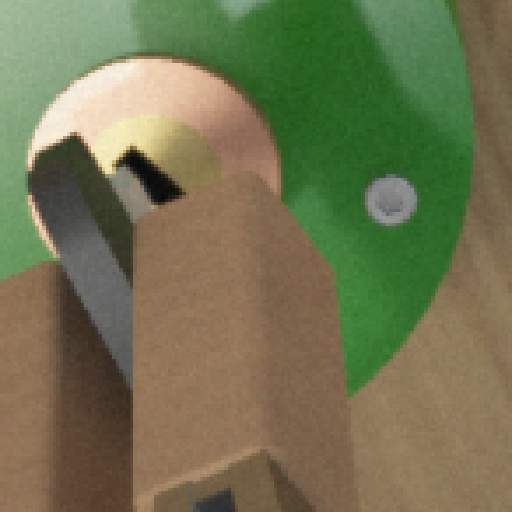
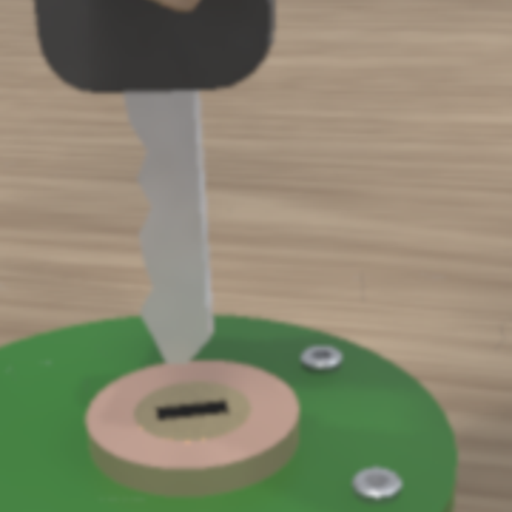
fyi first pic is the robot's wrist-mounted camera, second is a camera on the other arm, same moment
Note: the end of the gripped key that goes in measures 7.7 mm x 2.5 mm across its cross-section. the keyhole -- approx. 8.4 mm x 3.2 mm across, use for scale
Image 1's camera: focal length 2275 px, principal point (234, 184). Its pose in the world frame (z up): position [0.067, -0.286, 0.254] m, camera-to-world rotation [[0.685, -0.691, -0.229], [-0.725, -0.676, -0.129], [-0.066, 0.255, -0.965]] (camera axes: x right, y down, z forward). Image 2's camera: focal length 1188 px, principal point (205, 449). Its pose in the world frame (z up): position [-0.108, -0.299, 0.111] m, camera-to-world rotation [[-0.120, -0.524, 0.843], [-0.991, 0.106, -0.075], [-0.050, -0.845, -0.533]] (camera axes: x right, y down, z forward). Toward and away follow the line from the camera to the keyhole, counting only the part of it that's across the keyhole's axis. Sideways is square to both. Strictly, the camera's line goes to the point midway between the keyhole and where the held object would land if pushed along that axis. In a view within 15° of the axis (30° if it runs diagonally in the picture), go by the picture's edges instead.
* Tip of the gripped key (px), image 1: (133, 197)
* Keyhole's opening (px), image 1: (152, 182)
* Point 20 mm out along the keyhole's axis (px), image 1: (129, 240)
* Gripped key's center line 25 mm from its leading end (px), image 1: (129, 248)
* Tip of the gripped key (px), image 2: (179, 359)
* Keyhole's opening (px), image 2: (192, 410)
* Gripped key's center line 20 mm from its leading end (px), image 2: (166, 181)
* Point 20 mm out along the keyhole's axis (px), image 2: (181, 249)
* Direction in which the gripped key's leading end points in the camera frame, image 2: [0.06, 0.91, 0.42]
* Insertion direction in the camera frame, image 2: [0.05, 0.84, 0.53]
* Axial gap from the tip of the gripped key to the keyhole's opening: 7.0 mm
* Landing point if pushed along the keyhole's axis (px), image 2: (183, 413)
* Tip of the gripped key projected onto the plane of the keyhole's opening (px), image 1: (140, 178)
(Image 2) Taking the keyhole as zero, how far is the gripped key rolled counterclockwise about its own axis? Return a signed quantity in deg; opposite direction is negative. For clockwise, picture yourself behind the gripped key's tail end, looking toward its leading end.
-19
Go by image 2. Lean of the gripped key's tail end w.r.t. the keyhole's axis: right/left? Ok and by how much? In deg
0°
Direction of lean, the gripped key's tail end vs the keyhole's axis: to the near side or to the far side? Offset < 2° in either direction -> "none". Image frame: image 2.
Far side
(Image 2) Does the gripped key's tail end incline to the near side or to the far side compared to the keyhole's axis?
Far side
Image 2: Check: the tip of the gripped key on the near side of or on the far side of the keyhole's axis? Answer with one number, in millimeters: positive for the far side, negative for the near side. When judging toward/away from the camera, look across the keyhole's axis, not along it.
-0.5
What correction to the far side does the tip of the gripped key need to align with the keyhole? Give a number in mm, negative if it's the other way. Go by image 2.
+0.5
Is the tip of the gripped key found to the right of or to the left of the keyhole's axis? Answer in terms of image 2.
Left
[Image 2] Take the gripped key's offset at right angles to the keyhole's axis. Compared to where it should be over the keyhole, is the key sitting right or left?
left
